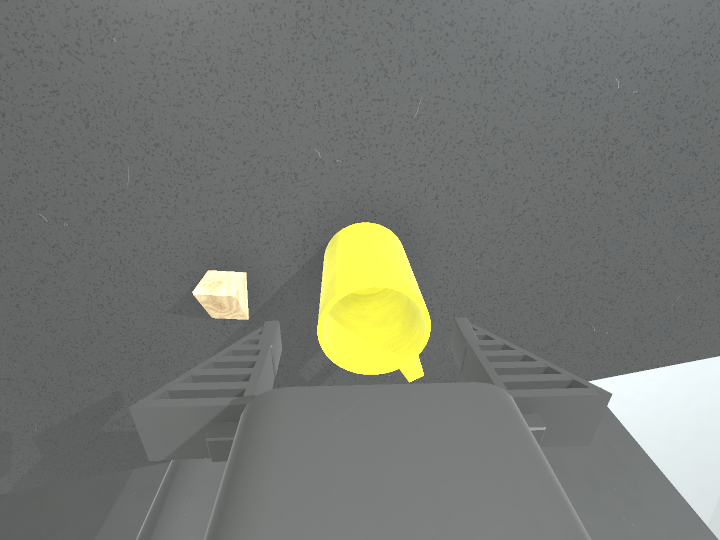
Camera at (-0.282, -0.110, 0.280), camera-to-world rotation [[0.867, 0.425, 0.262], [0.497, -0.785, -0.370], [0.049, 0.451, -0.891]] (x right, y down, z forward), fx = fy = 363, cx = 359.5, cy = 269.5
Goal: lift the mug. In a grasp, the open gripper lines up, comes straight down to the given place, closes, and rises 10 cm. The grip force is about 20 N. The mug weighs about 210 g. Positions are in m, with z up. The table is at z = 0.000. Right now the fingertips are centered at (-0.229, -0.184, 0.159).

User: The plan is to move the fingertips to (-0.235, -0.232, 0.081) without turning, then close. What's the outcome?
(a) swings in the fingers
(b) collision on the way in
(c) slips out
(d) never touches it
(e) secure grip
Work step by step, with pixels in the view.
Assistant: Open fingertips: (259, 310) and (368, 309)
Their height above the table: 0.081 m
Way in: clear.
The fingers overlap it by 0.019 m from their tips.
Width at the pads: 0.005 m
Once gripped, the pads press on it about 10° from head-on.
Weight: about 210 g
Center of mass: (372, 292), 0.037 m horizontally from the middle of where it's gripped
The pads can hold that.
Answer: e

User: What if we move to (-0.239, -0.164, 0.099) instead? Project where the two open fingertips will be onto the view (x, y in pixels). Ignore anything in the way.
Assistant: (296, 230) and (429, 229)

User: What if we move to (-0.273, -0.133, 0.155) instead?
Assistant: (223, 165) and (432, 166)

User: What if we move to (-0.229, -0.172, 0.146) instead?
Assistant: (297, 295) and (459, 293)

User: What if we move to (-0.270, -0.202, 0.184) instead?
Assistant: (133, 373) and (344, 368)
